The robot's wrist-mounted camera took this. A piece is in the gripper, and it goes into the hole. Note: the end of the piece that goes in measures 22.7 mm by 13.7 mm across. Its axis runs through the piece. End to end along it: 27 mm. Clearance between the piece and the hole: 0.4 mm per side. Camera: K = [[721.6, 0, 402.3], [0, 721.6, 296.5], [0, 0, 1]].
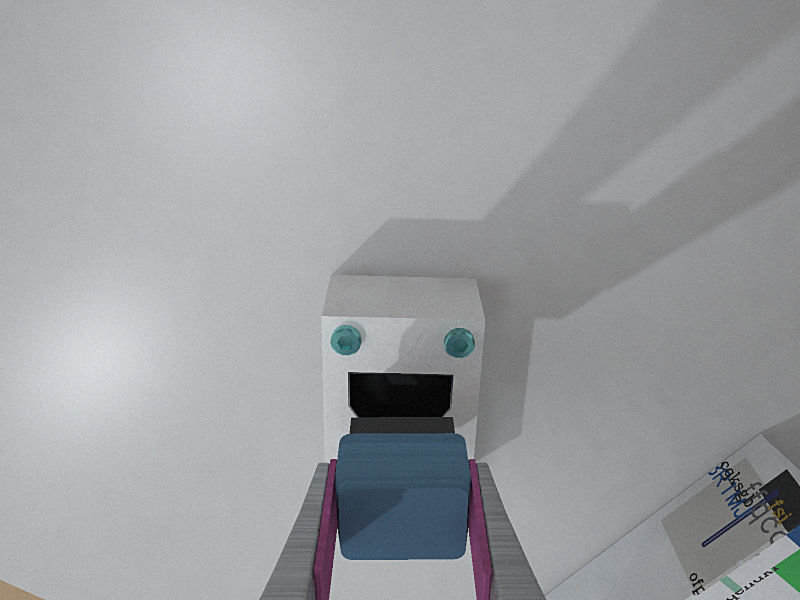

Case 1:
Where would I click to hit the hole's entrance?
(400, 401)
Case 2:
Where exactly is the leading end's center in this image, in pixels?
(402, 441)
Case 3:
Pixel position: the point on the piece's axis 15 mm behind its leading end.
(402, 484)
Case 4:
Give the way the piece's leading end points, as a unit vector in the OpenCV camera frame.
[-0.01, -0.41, 0.91]
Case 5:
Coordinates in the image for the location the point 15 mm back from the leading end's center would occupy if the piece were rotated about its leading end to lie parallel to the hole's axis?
(402, 485)
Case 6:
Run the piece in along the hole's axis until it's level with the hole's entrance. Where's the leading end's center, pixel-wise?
(402, 421)
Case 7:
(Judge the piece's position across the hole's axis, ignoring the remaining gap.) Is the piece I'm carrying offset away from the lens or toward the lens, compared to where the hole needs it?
It's offset away from the lens.
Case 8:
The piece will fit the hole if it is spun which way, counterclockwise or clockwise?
clockwise
